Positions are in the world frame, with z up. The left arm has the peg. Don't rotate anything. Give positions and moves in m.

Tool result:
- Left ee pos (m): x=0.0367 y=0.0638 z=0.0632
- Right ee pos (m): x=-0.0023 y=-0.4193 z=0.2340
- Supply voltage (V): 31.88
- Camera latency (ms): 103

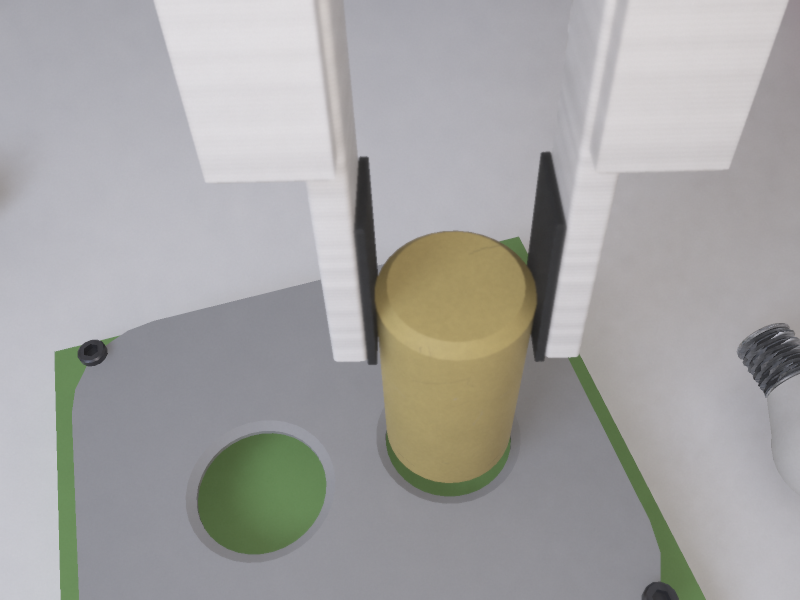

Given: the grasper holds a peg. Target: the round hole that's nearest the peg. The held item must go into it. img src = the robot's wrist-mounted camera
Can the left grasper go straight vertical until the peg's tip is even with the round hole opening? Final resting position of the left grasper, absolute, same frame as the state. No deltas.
x=0.0367 y=0.0638 z=0.0609
